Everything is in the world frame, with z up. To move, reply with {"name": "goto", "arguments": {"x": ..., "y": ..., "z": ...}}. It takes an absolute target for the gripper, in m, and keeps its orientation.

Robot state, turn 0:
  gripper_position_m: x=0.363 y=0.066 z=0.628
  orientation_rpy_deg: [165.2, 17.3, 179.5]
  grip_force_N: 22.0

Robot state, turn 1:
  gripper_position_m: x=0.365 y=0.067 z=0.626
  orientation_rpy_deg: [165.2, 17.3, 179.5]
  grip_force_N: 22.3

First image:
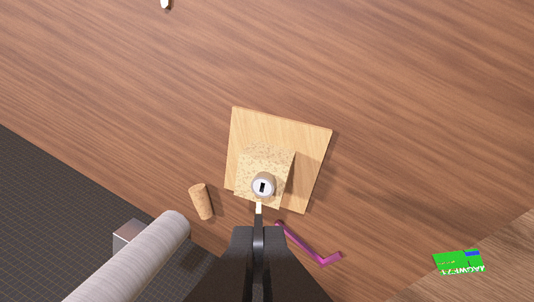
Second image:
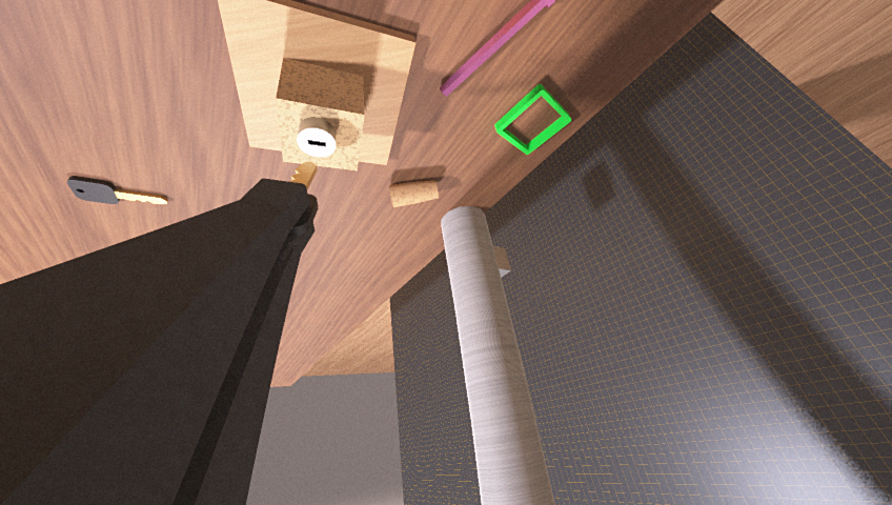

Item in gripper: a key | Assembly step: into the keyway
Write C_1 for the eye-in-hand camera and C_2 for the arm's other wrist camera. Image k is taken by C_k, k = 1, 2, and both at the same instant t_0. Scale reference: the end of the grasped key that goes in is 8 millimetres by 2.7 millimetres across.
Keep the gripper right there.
{"name": "goto", "arguments": {"x": 0.365, "y": 0.067, "z": 0.626}}
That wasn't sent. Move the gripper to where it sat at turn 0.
{"name": "goto", "arguments": {"x": 0.363, "y": 0.066, "z": 0.628}}
